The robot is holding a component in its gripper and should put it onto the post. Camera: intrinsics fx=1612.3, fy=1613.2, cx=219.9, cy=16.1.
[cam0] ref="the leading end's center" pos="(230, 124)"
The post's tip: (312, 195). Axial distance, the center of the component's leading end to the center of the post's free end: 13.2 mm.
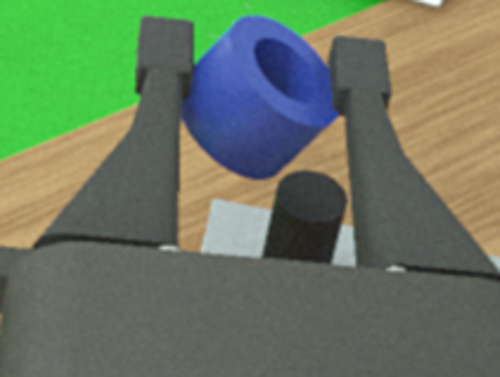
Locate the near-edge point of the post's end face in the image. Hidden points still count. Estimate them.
(307, 220)
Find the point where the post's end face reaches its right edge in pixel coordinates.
(347, 203)
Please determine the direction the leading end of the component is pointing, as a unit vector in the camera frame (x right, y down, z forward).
[-0.59, 0.62, 0.51]
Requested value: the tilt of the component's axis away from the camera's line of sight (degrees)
57 degrees
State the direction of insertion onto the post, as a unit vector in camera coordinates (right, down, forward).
[-0.14, 0.78, 0.62]
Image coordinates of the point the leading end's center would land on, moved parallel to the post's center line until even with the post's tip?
(220, 176)
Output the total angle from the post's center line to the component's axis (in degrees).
29 degrees
